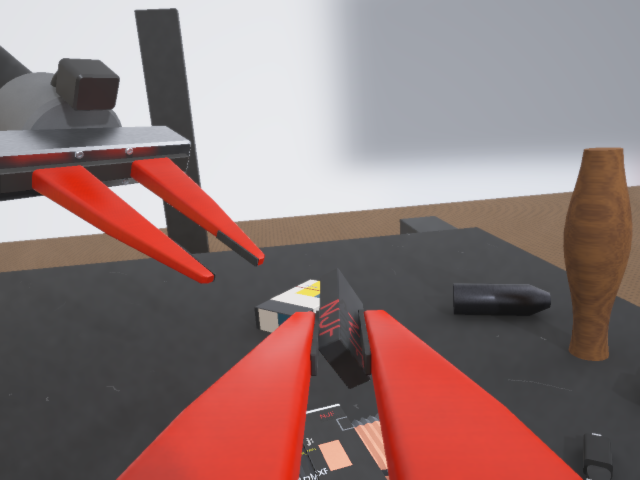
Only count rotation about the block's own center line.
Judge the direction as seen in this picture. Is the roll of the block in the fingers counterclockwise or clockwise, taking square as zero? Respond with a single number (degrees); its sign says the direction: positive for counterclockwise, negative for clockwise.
29
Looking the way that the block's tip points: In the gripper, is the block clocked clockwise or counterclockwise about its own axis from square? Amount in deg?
counterclockwise, 29°
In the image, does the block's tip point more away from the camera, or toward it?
away
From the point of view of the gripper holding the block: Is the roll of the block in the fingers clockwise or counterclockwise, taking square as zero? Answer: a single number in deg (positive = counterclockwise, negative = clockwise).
29
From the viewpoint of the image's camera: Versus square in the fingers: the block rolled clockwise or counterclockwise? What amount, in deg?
counterclockwise, 29°
